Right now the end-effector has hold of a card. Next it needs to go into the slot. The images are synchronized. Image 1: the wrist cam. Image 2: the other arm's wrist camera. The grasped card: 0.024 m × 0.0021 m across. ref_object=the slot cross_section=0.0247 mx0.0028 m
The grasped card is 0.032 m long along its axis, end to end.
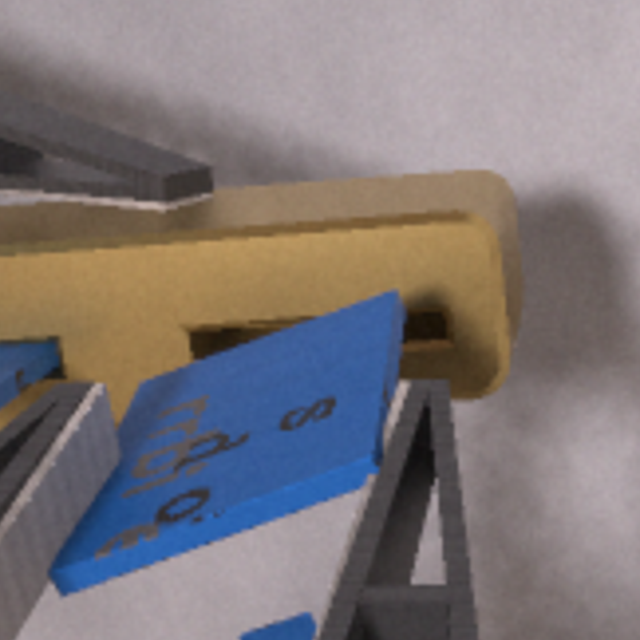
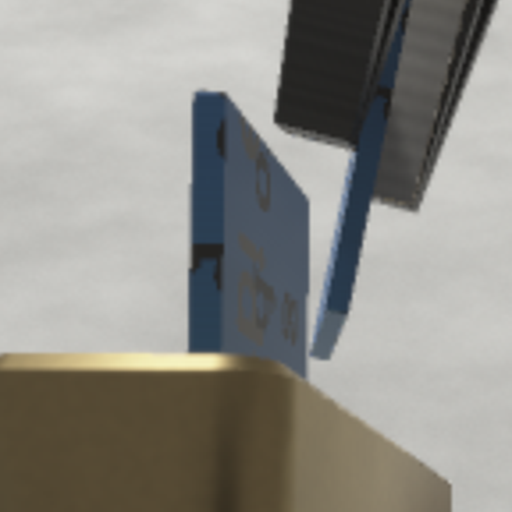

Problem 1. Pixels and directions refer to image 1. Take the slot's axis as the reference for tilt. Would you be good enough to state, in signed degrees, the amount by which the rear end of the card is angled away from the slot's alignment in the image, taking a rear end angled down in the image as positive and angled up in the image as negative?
+9°
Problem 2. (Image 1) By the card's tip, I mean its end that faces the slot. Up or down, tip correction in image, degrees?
Down 9°
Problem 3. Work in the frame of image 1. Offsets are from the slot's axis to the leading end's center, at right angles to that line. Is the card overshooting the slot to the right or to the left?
left
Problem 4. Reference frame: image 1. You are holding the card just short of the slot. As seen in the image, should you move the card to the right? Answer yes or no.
Yes
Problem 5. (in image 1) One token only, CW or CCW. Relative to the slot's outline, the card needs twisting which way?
CW
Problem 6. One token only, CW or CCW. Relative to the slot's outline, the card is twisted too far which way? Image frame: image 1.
CCW
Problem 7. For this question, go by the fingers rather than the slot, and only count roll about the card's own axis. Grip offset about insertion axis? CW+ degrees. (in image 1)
-18°
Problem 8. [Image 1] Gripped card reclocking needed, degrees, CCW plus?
-18°
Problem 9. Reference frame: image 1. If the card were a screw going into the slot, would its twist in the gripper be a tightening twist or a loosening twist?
It would be a loosening twist of 18 degrees.
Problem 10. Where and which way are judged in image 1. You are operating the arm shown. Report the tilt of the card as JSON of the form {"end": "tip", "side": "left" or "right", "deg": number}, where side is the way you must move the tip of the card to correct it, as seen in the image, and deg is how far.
{"end": "tip", "side": "right", "deg": 4}
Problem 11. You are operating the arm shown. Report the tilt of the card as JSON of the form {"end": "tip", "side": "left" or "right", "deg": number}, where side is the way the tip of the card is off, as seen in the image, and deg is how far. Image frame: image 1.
{"end": "tip", "side": "left", "deg": 4}
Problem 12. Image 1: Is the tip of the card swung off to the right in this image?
No.
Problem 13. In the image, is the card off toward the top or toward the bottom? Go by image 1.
Top
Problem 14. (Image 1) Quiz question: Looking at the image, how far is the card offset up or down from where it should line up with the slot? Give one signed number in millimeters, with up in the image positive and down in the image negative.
+2 mm
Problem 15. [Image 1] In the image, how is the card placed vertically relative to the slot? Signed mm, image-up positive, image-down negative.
+2 mm
